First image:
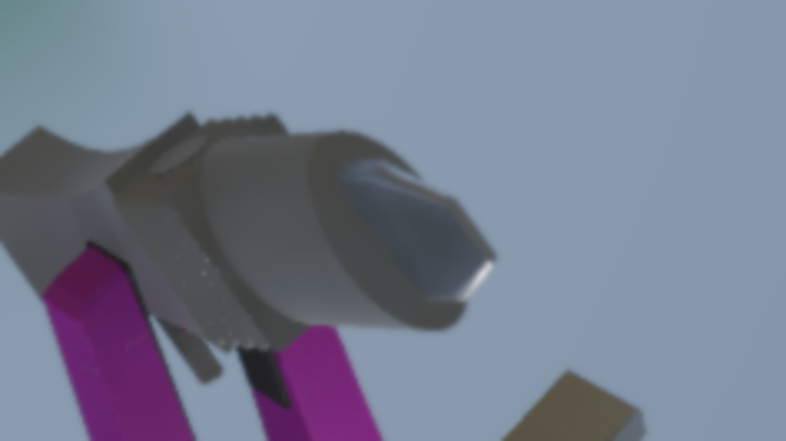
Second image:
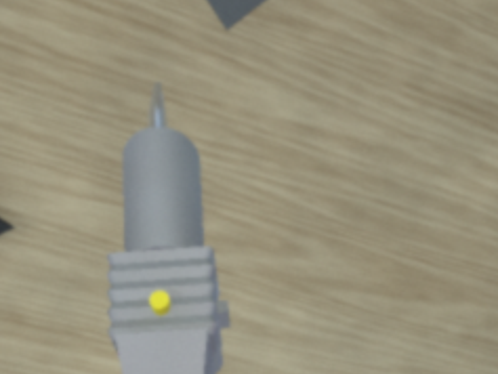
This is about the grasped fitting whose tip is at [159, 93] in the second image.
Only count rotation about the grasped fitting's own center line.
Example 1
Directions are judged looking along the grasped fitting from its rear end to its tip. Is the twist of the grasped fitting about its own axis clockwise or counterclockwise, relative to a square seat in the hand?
counterclockwise

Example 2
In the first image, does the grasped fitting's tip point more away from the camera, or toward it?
toward

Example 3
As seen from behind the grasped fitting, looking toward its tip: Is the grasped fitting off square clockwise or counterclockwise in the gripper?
counterclockwise

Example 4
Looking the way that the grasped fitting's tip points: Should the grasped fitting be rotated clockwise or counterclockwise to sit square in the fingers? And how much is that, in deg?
clockwise, 4°
